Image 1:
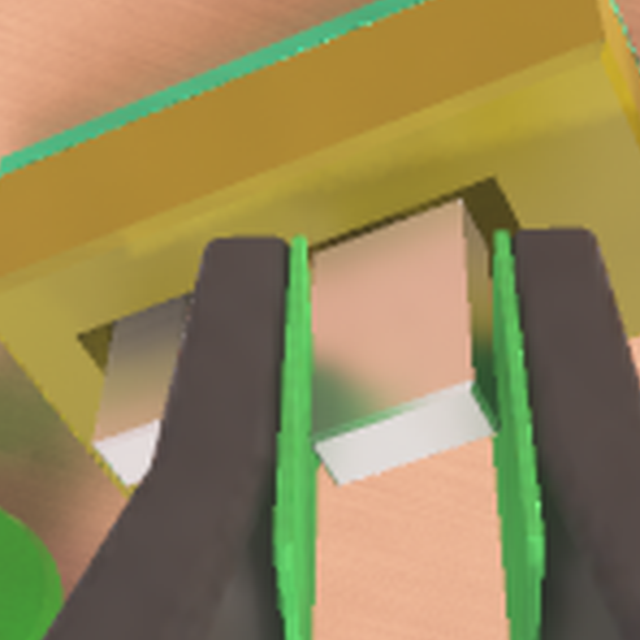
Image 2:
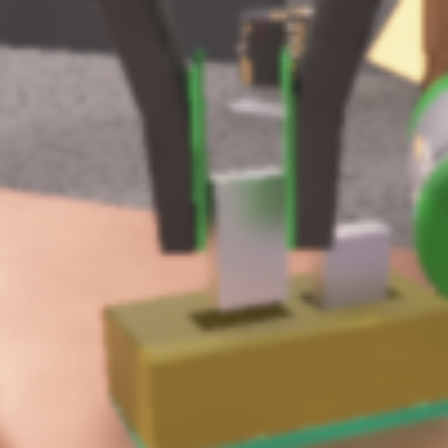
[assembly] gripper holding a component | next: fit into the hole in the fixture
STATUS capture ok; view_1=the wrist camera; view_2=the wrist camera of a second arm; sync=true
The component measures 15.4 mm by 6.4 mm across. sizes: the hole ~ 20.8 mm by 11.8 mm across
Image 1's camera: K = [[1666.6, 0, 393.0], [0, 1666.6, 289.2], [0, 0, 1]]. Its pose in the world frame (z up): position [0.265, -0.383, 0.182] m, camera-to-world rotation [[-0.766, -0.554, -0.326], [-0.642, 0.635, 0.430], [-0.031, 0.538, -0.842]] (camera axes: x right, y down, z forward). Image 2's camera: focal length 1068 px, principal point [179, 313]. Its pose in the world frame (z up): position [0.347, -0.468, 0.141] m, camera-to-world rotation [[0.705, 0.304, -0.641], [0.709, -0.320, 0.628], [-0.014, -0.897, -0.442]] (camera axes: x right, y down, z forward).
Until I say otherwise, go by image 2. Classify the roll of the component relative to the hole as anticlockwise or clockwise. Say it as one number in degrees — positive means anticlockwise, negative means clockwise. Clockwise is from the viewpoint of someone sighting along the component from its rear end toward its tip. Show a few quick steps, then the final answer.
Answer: Across its tip, its midline runs from [216, 307] to [280, 296]
Matched to the hole, that would run from [216, 307] to [280, 296]
So it's rolled about 0°
=> 0

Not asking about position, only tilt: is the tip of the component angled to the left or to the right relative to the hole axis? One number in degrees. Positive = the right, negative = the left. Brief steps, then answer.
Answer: Tip at [248, 301]
20 mm back along its center line: [246, 208]
If it were straight, that would be at [246, 208]
The difference has a component of 0.7 px to the right
At about 4.99 px/mm, that's 0.7 / 4.99 = 0.1 mm
Its rear end leans asin(0.1 / 20) = 0° that way
=> 0

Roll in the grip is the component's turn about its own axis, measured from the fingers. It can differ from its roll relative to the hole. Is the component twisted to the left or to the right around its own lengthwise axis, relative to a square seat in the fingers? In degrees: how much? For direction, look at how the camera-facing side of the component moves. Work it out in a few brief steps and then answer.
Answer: Across its tip, its midline runs from [216, 307] to [280, 296]
Square in the fingers, that would run from [214, 302] to [283, 301]
So it's rolled about 23° to the right
=> Right, 23°

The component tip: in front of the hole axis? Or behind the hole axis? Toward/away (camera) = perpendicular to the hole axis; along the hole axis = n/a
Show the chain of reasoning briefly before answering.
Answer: Image 2: tip at [248, 301], hole at [239, 314]
Image 1: tip at [400, 247], hole at [421, 256]
Let g be the gap along the axis, d the offset away from image 2's camera, and s the offset to the right in image 2
s ≈ 1.9 mm
In image 2 it looks 2.6 mm out along the axis: 0.94 g + 0.35 d = 2.6
In image 1 it looks -0.9 mm out along the axis: 0.6 g + 0.8 d = -0.9
Solving: g = 4.4 mm, d = -4.4 mm
=> In front

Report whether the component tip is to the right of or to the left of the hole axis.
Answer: Right

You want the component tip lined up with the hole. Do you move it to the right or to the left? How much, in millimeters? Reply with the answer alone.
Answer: Left, 1.9 mm
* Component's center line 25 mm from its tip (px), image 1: [403, 423]
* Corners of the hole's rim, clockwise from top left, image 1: [301, 249], [494, 175], [539, 263], [352, 332]
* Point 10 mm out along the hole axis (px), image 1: [423, 319]
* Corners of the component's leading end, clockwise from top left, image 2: [212, 303], [274, 293], [285, 300], [221, 311]
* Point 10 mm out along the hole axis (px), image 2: [238, 270]
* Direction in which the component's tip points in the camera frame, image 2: [0.04, 0.93, 0.35]
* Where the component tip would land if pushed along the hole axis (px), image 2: [249, 322]
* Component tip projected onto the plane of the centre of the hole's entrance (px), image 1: [399, 220]
